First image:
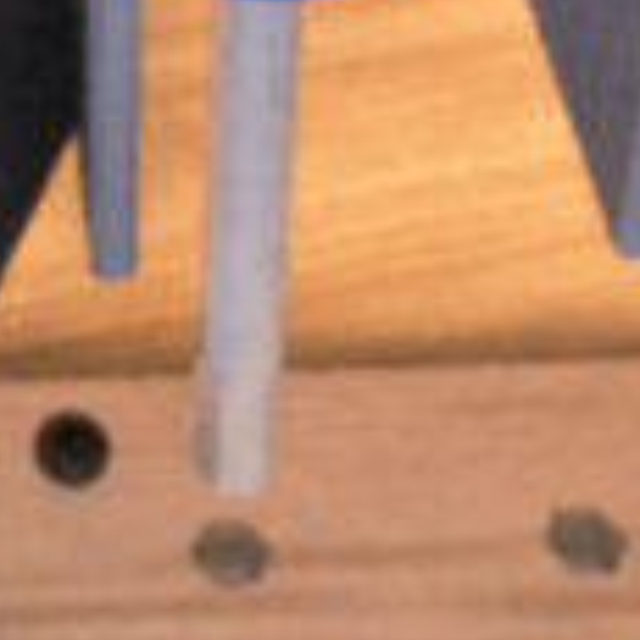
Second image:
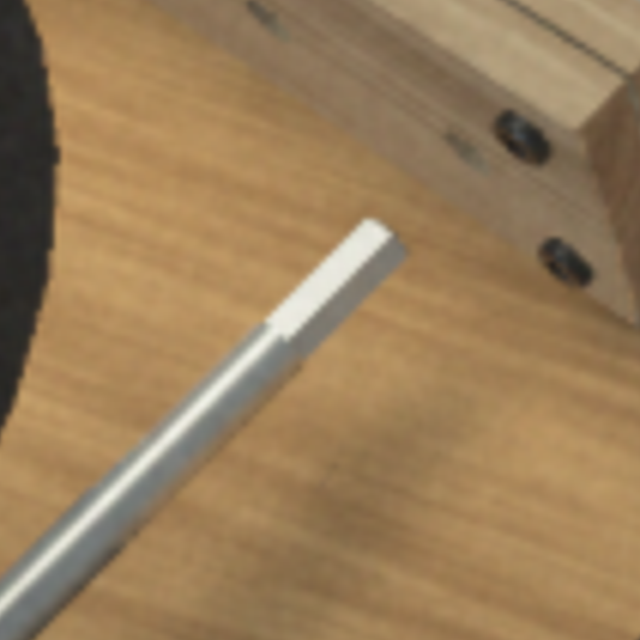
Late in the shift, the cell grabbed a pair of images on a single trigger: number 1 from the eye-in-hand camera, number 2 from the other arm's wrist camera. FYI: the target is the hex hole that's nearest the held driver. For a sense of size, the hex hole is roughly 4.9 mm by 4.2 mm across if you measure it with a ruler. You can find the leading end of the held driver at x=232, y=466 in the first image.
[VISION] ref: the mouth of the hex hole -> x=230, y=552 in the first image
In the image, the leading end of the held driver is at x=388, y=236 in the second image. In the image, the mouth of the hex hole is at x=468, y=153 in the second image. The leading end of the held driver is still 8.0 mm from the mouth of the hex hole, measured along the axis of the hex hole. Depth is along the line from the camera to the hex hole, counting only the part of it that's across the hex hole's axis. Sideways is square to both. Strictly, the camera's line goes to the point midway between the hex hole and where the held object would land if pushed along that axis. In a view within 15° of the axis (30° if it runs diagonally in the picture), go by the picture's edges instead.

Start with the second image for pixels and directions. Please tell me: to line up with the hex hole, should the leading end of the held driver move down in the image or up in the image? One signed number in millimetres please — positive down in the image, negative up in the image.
-0.2
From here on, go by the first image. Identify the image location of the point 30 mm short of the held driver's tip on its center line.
x=254, y=81
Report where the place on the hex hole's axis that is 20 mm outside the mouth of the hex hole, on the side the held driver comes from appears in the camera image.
x=244, y=325
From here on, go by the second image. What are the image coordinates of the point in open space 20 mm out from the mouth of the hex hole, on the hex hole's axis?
x=257, y=364
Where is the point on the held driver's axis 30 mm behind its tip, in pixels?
x=51, y=574
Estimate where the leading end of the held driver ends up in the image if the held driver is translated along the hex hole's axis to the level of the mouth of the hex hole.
x=470, y=154
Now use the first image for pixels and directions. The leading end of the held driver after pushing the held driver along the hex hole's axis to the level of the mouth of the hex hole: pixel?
x=228, y=551
